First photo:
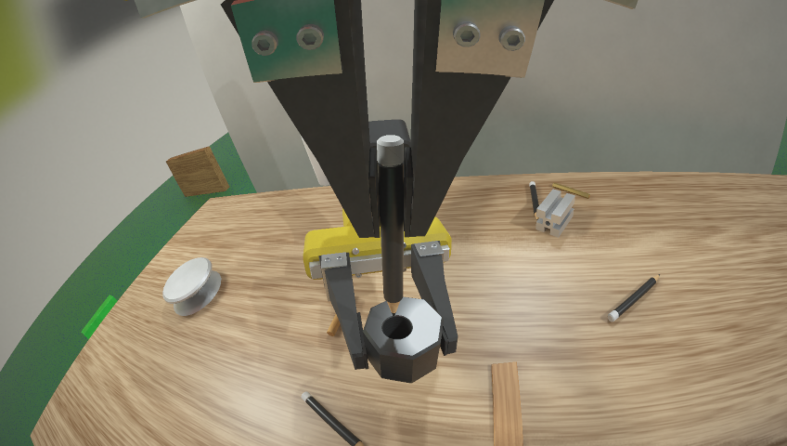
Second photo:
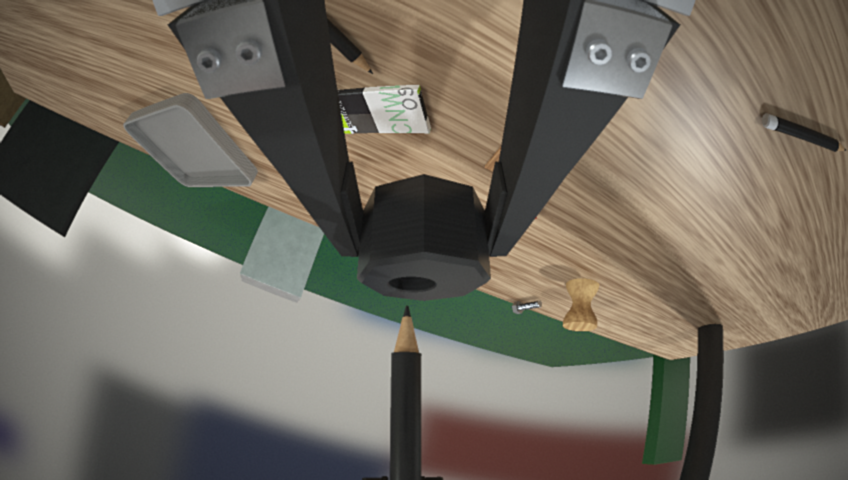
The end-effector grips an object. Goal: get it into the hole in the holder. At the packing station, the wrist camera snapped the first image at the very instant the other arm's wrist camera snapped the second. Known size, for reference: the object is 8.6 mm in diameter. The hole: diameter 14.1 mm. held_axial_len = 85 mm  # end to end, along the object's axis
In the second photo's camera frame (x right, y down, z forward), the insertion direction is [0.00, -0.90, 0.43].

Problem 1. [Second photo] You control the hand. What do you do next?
It's lined up and straight, so guide it straight in.
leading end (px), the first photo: (393, 315)
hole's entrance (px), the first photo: (397, 327)
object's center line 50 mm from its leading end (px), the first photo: (392, 229)
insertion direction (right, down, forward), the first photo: [0.01, 0.82, 0.57]
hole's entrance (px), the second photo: (412, 285)
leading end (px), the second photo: (407, 306)
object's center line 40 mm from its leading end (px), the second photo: (405, 445)
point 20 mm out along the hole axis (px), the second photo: (411, 350)
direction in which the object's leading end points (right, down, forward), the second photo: [0.00, -0.90, 0.43]
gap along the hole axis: 0.0070 m
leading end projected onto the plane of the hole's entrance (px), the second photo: (407, 283)
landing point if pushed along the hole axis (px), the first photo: (393, 324)
